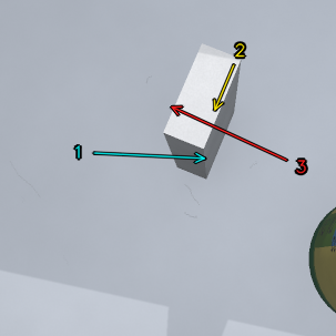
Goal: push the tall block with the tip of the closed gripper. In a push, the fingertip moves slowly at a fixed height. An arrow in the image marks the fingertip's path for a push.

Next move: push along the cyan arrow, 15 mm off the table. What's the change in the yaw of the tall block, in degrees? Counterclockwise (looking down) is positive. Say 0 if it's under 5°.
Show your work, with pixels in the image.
The push goes from [94, 153] to [204, 158].
In the image, it goes mostly right.
The center of mass is at [204, 121]. Projected to the push's height, it's at [205, 134].
The push's line passes below the center of mass.
Pushing right, below the center of mass, turns it counterclockwise.
Answer: 43
